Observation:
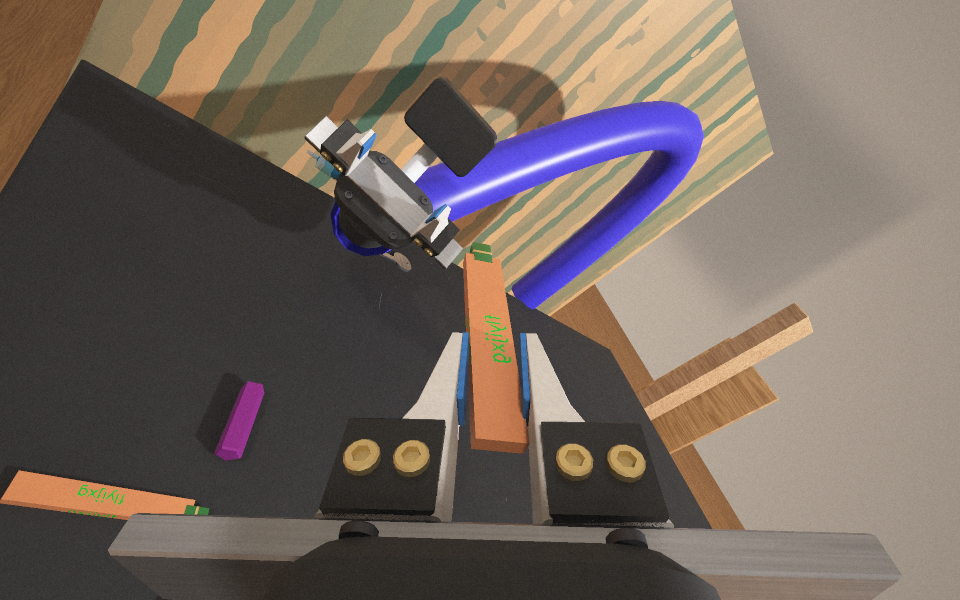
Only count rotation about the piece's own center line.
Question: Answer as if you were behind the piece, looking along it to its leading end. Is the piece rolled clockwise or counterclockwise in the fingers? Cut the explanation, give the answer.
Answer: Clockwise

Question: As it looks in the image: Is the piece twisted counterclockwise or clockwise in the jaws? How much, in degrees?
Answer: Clockwise, 16°

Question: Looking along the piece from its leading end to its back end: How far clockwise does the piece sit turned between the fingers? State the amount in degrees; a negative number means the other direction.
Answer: -16
